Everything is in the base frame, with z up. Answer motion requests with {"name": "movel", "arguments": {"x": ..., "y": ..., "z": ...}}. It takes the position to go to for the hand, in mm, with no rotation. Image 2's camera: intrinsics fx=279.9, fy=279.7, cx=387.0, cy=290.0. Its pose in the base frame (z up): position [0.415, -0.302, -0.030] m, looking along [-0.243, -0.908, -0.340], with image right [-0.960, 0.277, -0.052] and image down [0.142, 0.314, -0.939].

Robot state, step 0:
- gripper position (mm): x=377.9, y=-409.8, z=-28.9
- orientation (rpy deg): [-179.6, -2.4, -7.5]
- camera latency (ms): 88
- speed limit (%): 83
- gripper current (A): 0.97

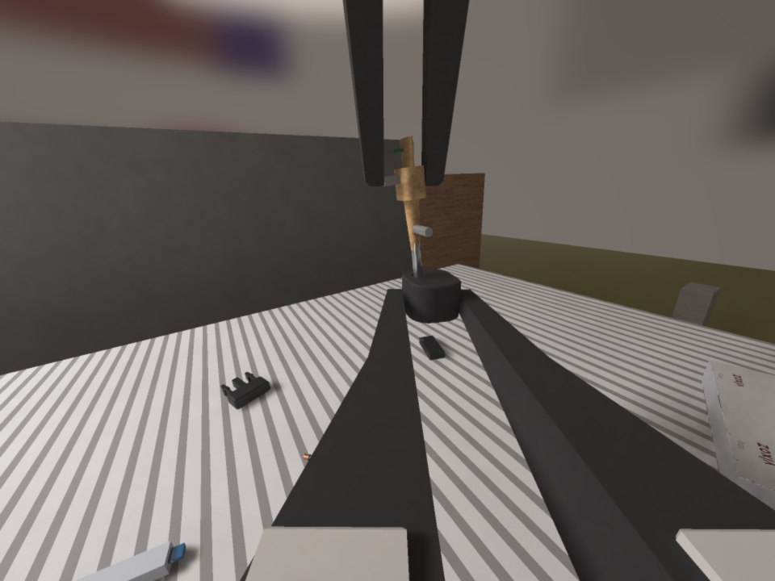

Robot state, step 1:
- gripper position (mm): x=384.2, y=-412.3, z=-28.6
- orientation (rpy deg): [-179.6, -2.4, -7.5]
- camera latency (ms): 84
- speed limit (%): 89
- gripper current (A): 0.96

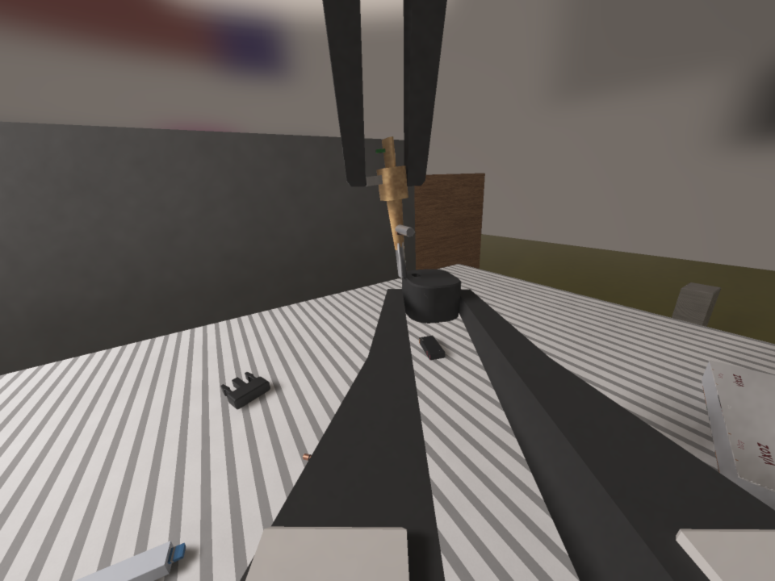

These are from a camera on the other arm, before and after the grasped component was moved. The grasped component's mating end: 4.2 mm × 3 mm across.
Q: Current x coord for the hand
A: 384.2 mm

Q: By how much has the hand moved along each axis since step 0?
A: x=6.3, y=-2.5, z=0.3

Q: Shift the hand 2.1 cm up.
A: {"name": "movel", "arguments": {"x": 384.2, "y": -412.3, "z": -7.6}}
